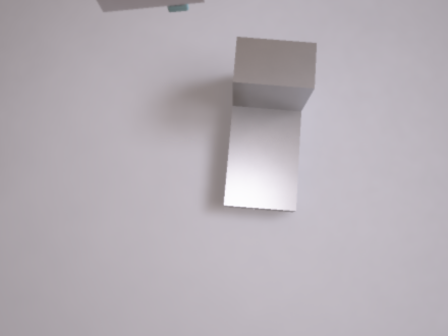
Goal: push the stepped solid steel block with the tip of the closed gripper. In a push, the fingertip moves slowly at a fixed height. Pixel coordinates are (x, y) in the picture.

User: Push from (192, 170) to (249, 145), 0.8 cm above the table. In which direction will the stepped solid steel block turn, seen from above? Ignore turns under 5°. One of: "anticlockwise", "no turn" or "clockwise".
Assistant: anticlockwise
